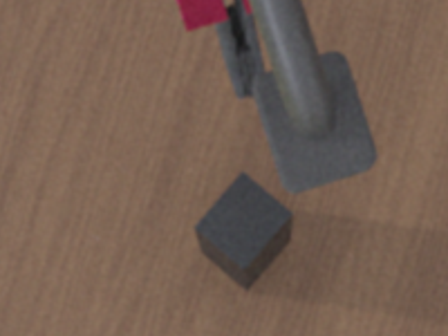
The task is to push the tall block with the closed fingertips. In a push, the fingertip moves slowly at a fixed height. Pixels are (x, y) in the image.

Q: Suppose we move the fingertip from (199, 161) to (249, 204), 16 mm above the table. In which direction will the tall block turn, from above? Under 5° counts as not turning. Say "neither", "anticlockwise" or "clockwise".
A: clockwise
